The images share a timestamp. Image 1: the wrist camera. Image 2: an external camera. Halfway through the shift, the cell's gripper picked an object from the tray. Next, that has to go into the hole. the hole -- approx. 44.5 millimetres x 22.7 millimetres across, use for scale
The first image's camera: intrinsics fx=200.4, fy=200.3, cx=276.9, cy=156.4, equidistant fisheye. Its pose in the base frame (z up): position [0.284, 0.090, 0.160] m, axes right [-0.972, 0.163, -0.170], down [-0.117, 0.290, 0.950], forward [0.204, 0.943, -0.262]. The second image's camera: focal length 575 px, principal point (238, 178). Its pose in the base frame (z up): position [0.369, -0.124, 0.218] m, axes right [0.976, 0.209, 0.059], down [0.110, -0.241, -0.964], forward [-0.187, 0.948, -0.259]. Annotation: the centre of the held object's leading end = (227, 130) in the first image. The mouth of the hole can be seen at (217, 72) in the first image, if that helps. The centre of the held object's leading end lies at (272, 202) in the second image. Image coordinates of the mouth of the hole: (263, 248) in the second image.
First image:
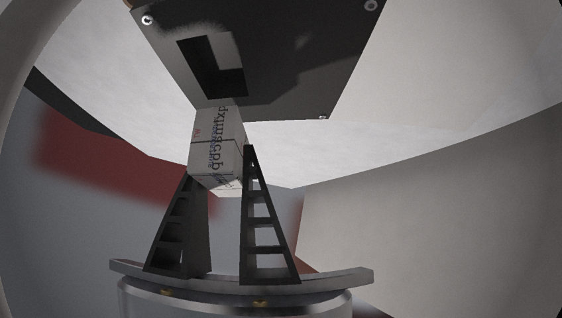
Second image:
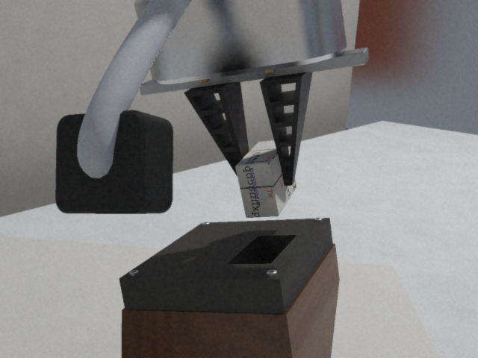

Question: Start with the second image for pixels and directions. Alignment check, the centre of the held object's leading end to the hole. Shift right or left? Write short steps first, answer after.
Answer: Leading end at (272, 202), hole at (263, 248)
Gap along the axis ≈ 18.5 mm
Pushed straight in, it lands at (277, 234)
Its miss has a component of 15.3 px right
Scale that way ≈ 1.88 px/mm
Offset = 15.3 / 1.88 = 8.1 mm
So: Left
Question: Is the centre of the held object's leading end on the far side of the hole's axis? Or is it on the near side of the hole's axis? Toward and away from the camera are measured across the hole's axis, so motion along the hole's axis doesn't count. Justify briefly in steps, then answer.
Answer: The second image: leading end at (272, 202), hole at (263, 248)
The first image: leading end at (227, 130), hole at (217, 72)
Let g be the gap along the axis, d the offset away from the second image's camera, and s the offset to the right in the second image
s ≈ 8.1 mm
In the second image it looks 24.3 mm out along the axis: 0.95 g + 0.3 d = 24.3
In the first image it looks 8.1 mm across the axis (right is positive): 0.65 d - 0.76 s = 8.1
Solving: g = 18.7 mm, d = 21.9 mm
So: Far side
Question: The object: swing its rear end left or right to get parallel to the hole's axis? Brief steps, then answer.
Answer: Leading end at (272, 202)
20 mm back along its center line: (266, 168)
If it were straight, that would be at (267, 166)
The difference has a component of 1.8 px left
At about 1.86 px/mm, that's 1.8 / 1.86 = 1.0 mm
Its rear end leans asin(1.0 / 20) = 3° that way, so its leading end points right
So: Right
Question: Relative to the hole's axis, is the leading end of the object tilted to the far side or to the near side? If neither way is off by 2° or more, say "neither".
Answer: Far side
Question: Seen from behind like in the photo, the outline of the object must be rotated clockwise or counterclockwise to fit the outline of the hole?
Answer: clockwise
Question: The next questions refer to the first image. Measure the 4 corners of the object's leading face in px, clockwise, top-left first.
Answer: (198, 109), (236, 105), (250, 146), (221, 148)
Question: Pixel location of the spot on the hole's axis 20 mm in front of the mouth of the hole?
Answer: (213, 111)
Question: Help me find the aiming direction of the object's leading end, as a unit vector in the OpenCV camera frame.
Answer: [-0.04, -0.91, 0.41]
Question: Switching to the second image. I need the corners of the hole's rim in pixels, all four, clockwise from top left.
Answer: (226, 264), (257, 235), (296, 234), (270, 263)
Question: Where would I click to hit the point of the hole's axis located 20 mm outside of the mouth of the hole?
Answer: (258, 211)
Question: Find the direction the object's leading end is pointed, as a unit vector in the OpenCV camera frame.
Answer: [0.19, 0.93, 0.31]
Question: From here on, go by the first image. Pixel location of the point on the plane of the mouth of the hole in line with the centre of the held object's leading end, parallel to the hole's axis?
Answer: (229, 99)
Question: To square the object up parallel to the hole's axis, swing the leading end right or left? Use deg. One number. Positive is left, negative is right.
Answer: 3
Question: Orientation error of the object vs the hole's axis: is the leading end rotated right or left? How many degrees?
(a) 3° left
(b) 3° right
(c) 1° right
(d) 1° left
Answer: b
